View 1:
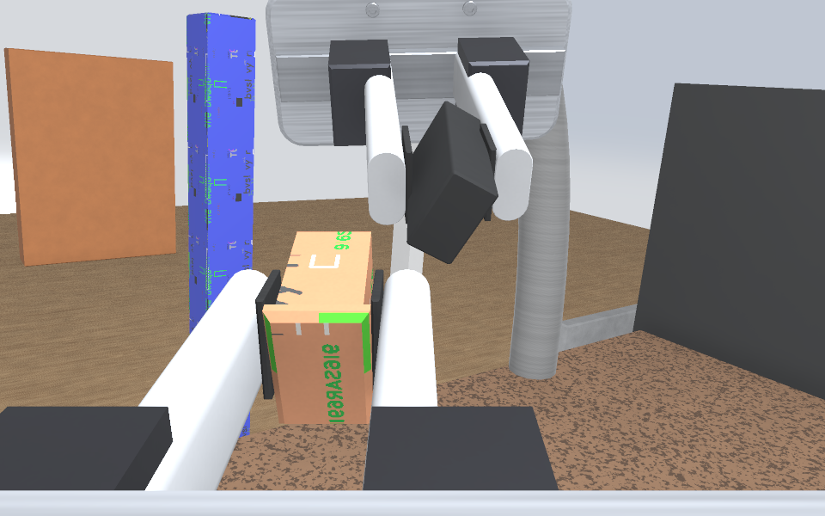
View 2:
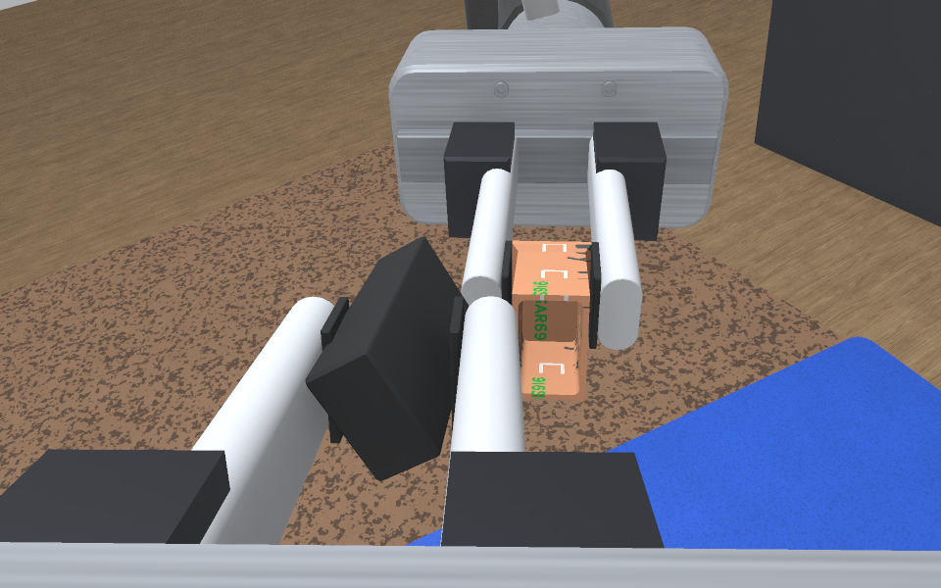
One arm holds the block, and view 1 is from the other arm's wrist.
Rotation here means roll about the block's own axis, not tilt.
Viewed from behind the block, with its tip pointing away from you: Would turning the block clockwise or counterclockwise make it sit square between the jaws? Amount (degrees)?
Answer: 29.9° clockwise
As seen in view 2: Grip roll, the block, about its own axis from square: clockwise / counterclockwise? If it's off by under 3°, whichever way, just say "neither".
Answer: Counterclockwise
